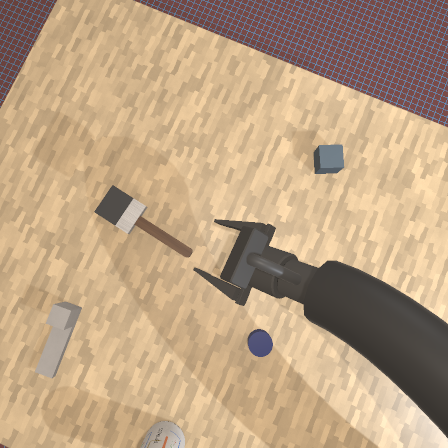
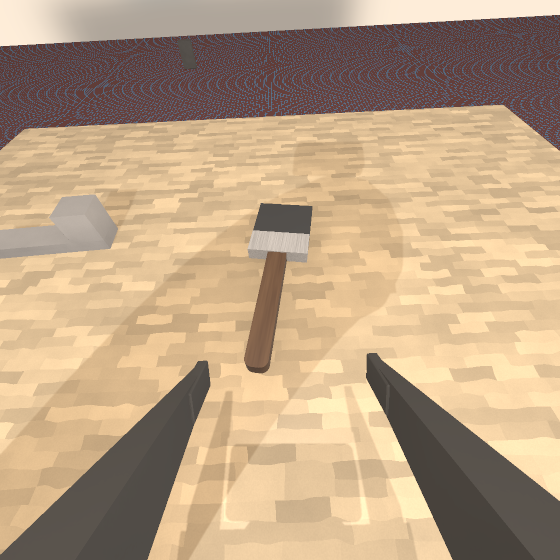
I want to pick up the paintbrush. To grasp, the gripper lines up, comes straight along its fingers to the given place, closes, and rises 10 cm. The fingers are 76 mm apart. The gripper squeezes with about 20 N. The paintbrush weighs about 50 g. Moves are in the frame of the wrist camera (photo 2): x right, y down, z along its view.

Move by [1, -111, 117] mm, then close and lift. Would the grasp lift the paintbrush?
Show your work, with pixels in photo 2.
Open fingertips: [242, 207] and [326, 202]
Their height above the table: 45 mm
Way in: clear.
Between the pads: nothing. They close 36 mm to the side of it.
Answer: No
